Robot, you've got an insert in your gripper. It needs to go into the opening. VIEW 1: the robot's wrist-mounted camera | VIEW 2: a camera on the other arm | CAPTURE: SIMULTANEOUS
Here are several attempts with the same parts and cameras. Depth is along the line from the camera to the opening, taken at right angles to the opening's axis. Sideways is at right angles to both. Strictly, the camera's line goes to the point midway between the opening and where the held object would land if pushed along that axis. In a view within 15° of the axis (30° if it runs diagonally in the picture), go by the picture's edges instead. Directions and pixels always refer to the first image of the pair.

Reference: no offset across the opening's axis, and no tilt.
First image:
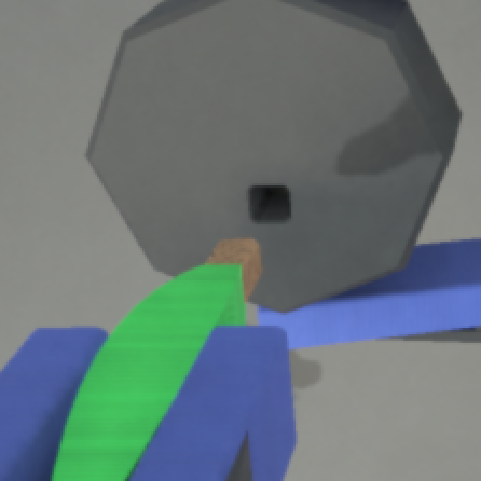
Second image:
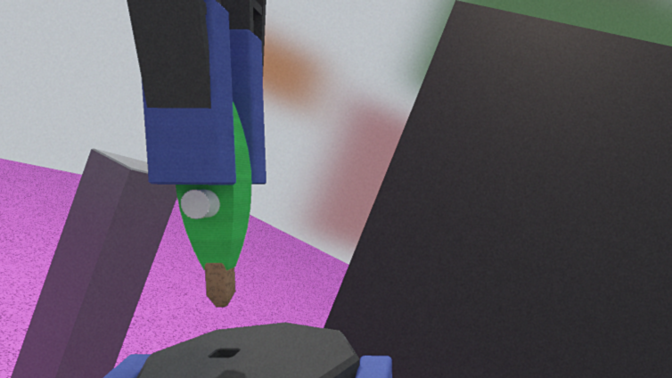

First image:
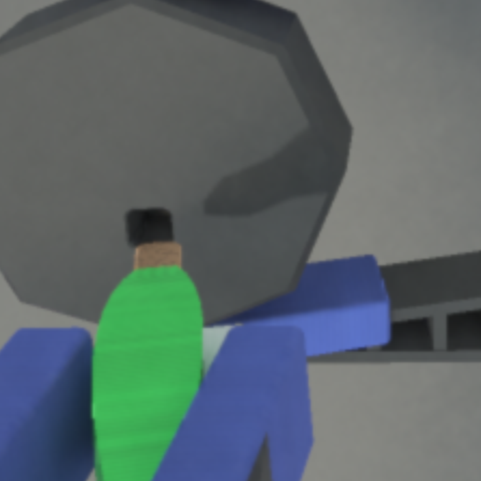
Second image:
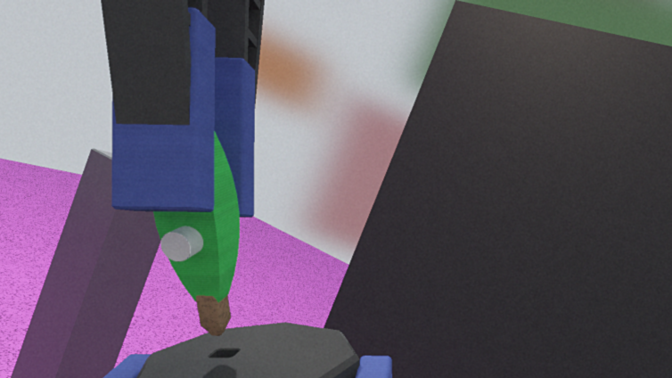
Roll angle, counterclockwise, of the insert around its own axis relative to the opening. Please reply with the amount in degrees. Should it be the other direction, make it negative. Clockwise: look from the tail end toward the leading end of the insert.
-3

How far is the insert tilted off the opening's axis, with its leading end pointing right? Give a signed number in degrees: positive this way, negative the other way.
-10

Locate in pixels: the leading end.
(159, 250)

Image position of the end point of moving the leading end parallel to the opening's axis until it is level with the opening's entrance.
(169, 228)

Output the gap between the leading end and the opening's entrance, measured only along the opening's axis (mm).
5.9 mm

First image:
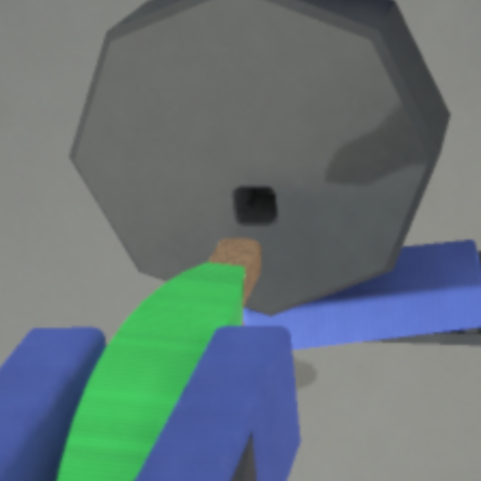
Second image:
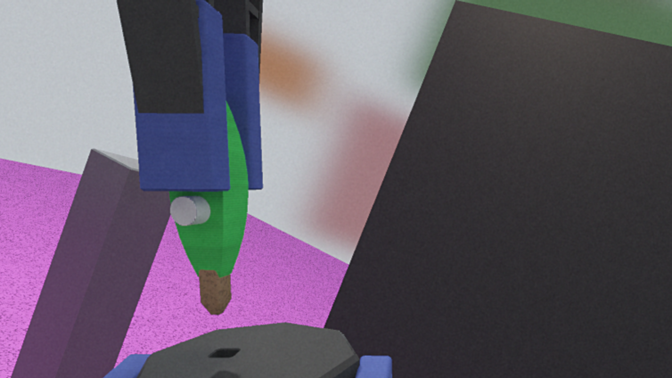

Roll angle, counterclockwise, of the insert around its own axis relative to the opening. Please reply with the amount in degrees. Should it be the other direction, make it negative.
-8

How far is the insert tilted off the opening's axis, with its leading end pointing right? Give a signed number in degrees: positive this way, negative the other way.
0

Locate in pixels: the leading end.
(246, 245)

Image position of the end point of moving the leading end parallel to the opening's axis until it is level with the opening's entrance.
(267, 208)

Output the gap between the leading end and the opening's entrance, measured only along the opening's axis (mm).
10.4 mm

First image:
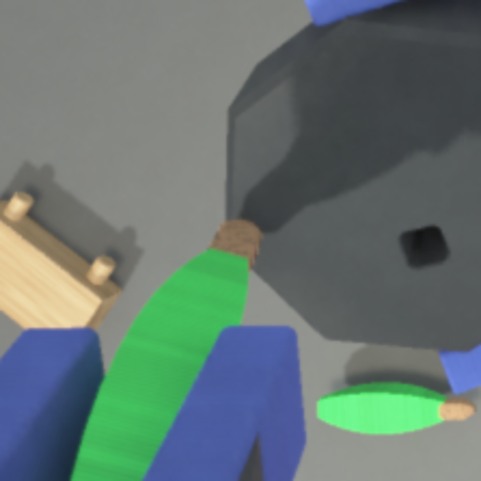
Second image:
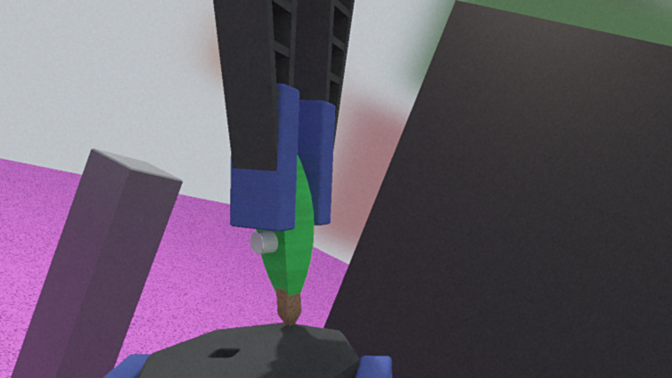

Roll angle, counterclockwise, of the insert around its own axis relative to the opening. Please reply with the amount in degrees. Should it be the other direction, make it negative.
-35

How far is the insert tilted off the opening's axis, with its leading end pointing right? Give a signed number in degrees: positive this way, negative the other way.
0

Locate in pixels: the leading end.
(245, 227)

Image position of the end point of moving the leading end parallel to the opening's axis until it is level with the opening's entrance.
(245, 226)

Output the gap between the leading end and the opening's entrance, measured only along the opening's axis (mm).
0.2 mm

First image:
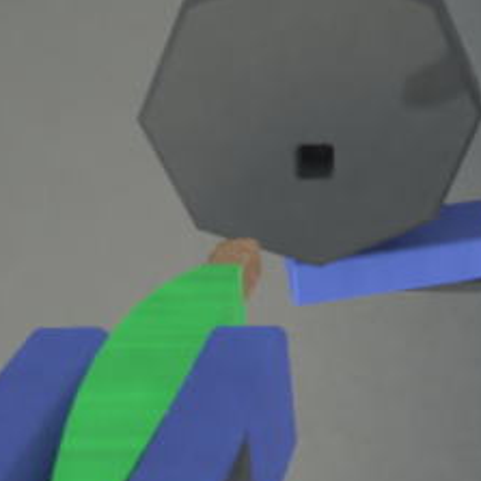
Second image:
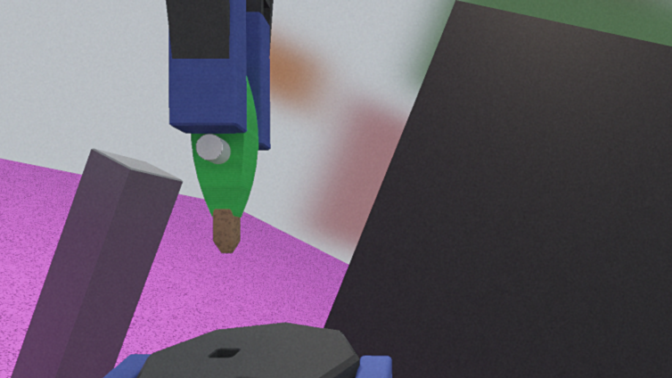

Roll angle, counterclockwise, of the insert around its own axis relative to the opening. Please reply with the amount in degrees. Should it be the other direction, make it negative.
2

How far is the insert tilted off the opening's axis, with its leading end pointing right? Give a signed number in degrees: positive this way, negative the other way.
8

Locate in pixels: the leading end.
(246, 245)

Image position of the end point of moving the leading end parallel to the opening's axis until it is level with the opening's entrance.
(266, 172)

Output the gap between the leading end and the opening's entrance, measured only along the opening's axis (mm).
23.6 mm
